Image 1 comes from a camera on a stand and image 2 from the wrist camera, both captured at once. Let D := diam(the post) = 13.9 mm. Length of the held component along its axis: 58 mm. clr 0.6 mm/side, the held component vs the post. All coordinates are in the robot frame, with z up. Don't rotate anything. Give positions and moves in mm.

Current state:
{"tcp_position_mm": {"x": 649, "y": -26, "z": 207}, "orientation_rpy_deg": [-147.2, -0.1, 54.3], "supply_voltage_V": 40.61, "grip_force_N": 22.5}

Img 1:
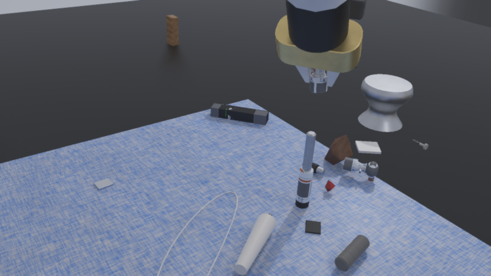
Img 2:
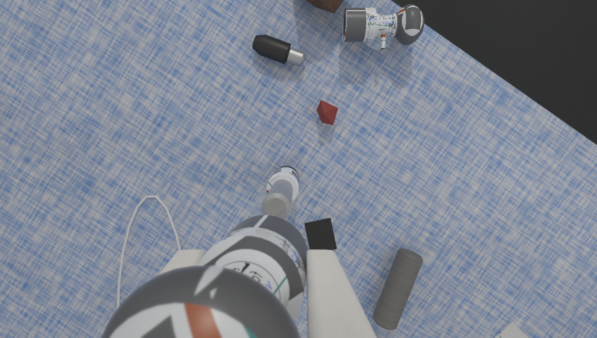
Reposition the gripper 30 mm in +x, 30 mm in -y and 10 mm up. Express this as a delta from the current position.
{"x": 30, "y": -30, "z": 10}
